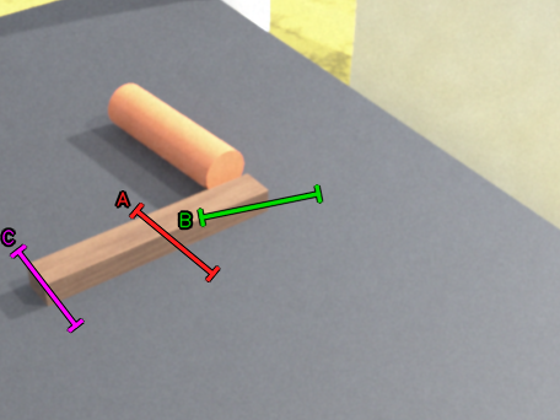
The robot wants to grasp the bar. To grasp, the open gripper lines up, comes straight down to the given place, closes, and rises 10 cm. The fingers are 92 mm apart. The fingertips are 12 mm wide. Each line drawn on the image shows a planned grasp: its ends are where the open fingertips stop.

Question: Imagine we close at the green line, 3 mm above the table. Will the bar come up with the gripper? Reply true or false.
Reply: false
